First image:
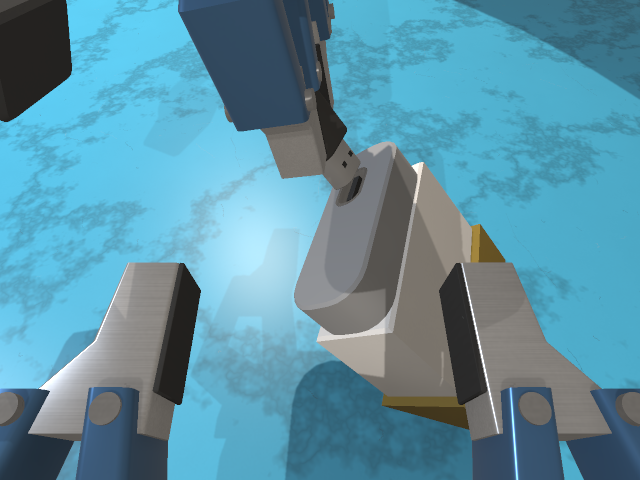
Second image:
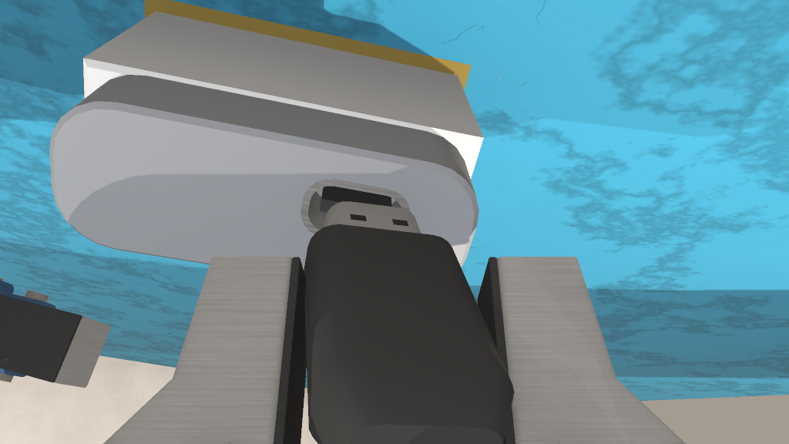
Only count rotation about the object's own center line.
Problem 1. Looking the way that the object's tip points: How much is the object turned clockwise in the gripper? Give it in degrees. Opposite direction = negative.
12

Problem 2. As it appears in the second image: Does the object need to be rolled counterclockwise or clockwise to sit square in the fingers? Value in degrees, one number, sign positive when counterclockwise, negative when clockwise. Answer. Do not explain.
12
